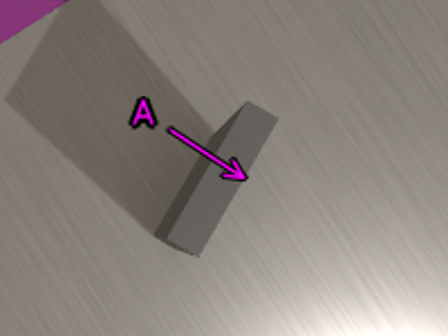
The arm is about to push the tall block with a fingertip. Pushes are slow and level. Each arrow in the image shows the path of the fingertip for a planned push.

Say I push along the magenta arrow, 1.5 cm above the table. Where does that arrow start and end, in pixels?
From (170, 130) to (243, 177)

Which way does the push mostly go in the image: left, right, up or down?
right

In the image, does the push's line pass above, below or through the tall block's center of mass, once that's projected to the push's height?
Above it

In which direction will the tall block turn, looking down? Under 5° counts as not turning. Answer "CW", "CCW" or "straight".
CW
